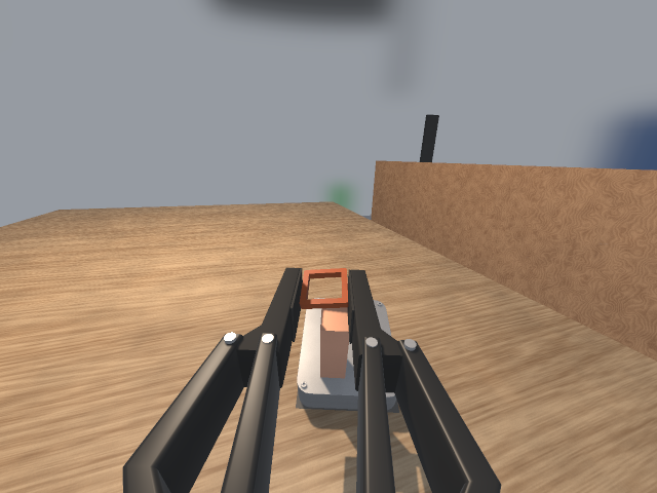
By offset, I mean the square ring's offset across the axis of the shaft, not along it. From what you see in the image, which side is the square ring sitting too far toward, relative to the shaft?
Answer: The left
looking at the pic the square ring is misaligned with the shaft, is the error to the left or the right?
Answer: to the left
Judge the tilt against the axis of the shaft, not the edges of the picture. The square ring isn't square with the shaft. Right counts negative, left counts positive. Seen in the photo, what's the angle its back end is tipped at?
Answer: 7°
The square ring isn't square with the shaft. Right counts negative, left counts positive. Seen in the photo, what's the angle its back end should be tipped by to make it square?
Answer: -7°
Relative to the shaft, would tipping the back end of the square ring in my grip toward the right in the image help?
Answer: Yes
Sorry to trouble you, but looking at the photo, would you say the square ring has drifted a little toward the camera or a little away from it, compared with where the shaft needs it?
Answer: away
